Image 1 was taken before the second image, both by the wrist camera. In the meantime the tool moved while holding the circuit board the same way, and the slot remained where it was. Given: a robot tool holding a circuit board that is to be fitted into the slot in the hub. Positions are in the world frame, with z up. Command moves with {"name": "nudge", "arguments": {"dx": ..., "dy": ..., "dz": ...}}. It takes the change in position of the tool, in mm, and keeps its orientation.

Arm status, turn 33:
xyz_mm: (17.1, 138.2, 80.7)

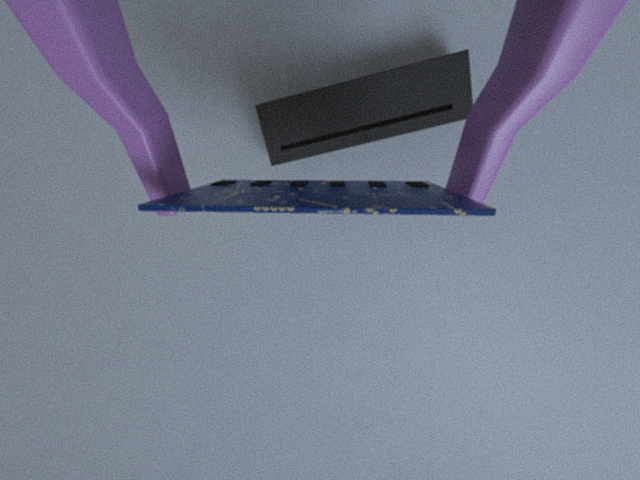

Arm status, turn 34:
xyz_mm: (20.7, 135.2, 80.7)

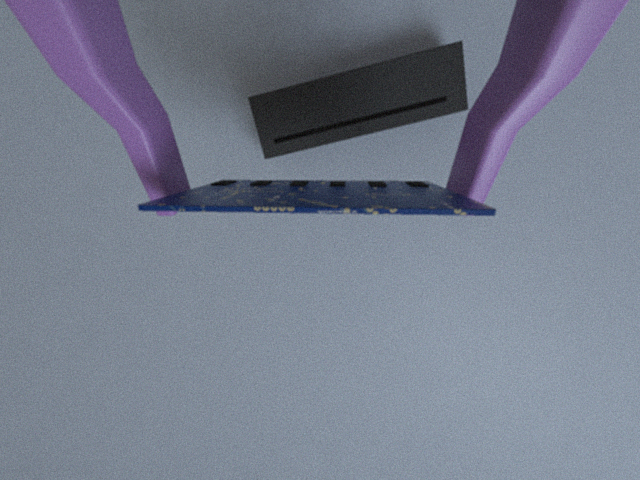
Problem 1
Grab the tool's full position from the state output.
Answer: (20.7, 135.2, 80.7)

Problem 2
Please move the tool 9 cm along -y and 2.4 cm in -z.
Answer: {"name": "nudge", "arguments": {"dx": 0.0, "dy": -90.0, "dz": -24.0}}
